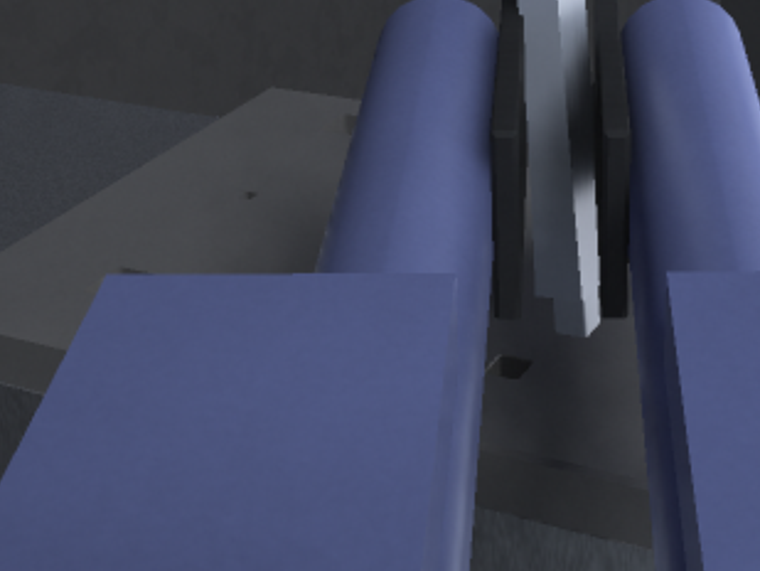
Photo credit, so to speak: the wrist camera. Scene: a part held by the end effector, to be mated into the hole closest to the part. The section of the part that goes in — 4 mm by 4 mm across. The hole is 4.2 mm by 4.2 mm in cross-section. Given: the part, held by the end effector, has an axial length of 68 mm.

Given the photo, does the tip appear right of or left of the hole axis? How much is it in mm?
Right, 8.1 mm
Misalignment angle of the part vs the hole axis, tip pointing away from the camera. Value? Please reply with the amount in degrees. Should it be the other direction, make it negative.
-4
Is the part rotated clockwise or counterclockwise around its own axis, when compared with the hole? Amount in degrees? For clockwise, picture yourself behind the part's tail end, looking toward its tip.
Unclear from this view: probably between 25 degrees clockwise and 7 degrees counterclockwise. I'd look again from closer, or from another side.
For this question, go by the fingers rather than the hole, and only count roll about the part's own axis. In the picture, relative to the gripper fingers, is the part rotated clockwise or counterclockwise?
It's rotated clockwise.
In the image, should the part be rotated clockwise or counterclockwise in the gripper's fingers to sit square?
counterclockwise
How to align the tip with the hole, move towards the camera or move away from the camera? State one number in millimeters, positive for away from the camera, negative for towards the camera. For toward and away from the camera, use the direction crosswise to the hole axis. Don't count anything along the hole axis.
+3.9
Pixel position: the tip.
(577, 327)
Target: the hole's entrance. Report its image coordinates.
(508, 366)
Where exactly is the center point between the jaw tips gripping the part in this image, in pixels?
(560, 71)
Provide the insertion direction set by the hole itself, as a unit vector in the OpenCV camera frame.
[0.03, 0.94, 0.35]
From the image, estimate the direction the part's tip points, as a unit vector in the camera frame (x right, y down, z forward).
[0.07, 0.95, 0.29]
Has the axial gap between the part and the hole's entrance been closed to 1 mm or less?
No
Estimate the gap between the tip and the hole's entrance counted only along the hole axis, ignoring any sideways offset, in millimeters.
7.0 mm
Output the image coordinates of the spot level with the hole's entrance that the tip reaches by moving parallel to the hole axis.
(579, 381)
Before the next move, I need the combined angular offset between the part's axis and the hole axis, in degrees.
4 degrees
